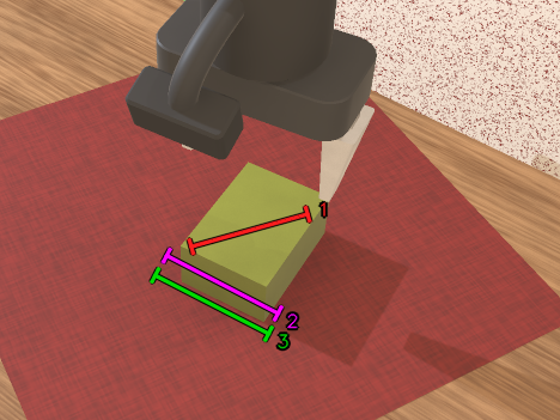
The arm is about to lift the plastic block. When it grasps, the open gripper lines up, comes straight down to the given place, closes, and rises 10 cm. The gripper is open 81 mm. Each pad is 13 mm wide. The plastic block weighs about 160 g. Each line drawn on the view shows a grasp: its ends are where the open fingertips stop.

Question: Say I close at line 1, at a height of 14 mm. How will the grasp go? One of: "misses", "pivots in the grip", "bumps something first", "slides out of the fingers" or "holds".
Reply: bumps something first
